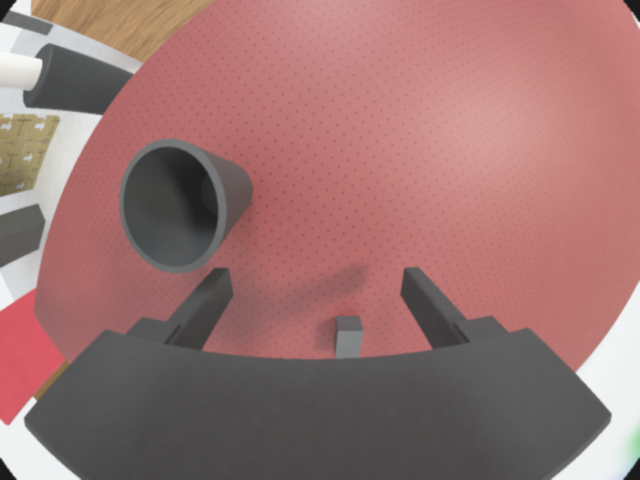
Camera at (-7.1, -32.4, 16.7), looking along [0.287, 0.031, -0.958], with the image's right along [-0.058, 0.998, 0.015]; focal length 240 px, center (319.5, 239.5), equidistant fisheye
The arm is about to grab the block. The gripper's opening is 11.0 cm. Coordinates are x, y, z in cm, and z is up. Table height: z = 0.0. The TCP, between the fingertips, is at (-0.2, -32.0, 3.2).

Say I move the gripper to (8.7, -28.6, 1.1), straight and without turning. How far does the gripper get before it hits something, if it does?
All the way

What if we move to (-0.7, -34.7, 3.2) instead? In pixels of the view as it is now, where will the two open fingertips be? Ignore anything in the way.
(195, 271) and (362, 273)
